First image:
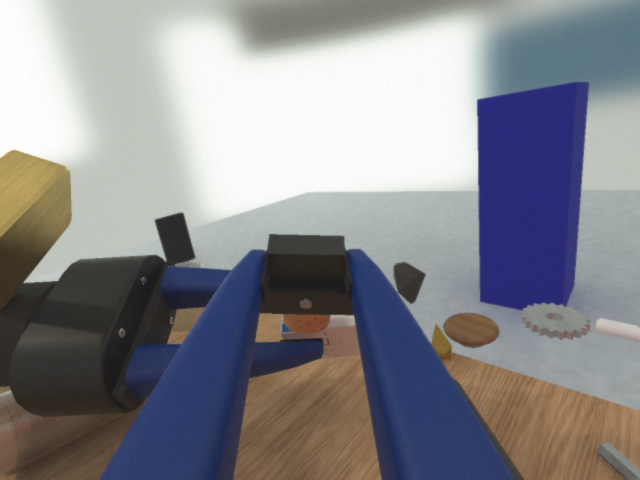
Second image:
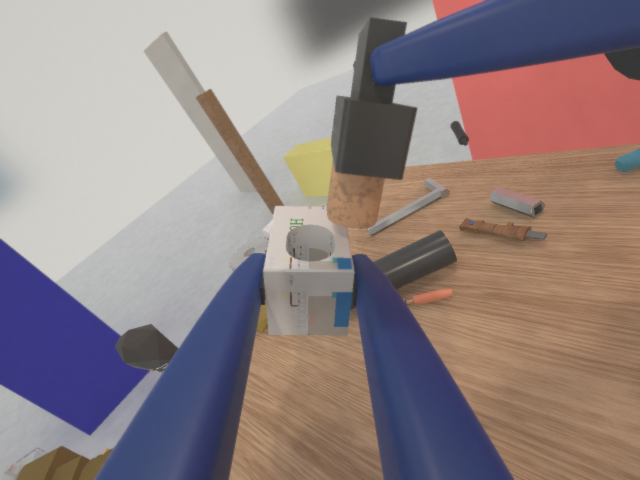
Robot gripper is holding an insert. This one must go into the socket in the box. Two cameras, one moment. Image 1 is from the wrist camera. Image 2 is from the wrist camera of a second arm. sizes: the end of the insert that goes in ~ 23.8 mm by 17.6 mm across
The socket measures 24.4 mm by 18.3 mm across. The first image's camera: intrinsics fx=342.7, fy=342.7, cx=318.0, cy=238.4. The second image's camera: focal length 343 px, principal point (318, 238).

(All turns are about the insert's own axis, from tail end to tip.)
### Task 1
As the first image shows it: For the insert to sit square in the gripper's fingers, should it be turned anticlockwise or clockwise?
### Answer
Anticlockwise
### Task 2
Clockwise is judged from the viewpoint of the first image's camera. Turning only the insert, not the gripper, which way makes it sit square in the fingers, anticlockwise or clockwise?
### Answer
Anticlockwise
